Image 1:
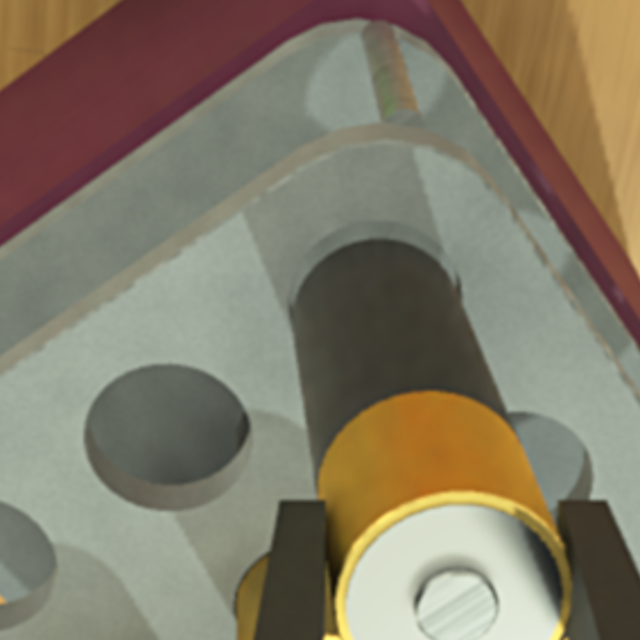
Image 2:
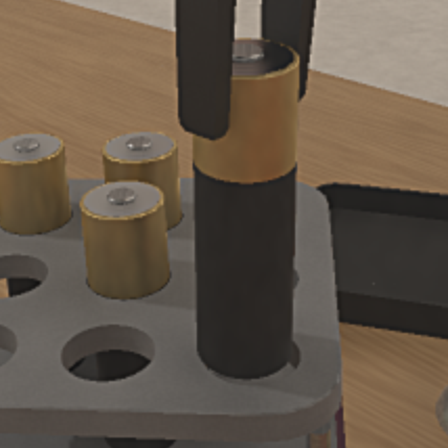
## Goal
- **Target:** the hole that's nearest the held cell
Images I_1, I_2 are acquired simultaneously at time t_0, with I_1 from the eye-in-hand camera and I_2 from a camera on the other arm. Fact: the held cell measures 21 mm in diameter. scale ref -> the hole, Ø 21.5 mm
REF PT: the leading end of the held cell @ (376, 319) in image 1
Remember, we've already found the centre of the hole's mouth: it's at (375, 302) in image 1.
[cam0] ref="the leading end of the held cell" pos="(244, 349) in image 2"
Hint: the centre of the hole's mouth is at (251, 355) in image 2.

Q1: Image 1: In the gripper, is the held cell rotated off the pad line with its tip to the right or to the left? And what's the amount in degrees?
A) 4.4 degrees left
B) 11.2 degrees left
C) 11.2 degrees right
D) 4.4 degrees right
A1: A
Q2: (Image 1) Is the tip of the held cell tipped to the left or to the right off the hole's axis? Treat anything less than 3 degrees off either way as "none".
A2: none
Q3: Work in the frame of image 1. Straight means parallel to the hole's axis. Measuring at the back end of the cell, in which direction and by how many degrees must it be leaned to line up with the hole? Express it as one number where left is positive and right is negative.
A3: +2.0°
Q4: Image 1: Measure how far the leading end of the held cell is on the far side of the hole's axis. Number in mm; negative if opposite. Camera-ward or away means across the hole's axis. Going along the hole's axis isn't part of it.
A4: 1.8
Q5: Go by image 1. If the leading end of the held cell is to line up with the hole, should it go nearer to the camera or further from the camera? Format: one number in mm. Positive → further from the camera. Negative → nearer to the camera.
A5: -1.8
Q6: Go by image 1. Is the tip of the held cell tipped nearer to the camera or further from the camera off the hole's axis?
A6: Further
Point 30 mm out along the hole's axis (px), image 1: (395, 415)
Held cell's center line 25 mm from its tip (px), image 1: (398, 398)
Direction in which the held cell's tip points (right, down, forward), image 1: [-0.08, -0.44, 0.89]
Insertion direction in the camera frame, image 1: [-0.05, -0.50, 0.86]
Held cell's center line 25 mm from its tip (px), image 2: (244, 253)
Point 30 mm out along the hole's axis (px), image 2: (246, 234)
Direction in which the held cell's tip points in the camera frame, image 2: [0.04, 0.92, 0.39]
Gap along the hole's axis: 0.9 mm
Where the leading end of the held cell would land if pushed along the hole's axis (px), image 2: (244, 352)
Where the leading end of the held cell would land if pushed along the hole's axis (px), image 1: (375, 316)
